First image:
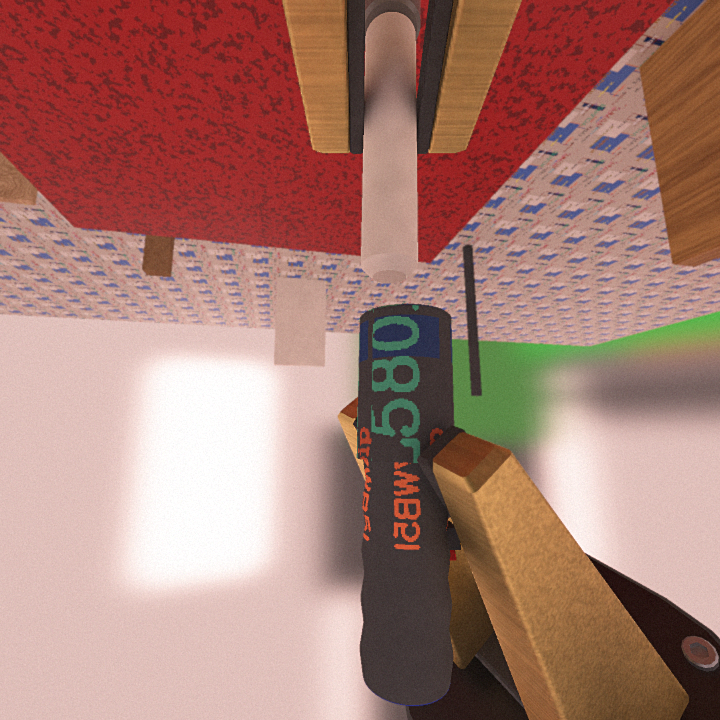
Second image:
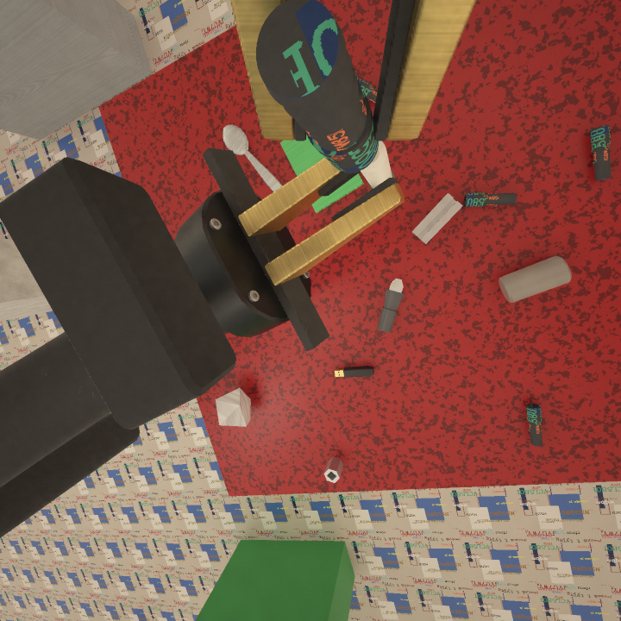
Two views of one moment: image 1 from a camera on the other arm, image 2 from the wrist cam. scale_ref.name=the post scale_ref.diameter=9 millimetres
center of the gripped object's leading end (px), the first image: [404, 318]
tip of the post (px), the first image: [389, 277]
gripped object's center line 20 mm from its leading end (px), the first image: [405, 458]
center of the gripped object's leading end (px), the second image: [352, 145]
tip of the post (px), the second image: [369, 153]
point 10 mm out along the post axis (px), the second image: [365, 143]
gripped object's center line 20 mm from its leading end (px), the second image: [337, 119]
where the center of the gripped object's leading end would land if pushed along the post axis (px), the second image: [356, 152]
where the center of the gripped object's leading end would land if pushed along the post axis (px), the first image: [404, 269]
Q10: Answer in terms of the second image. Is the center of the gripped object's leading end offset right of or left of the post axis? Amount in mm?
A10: 3.6 mm left
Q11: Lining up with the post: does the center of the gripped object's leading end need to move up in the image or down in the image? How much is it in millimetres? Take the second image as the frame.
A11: 0.4 mm down
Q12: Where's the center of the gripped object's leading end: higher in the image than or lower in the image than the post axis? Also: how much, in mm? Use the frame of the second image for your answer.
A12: 0.4 mm higher
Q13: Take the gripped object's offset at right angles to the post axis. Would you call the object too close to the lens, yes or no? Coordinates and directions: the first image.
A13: Yes
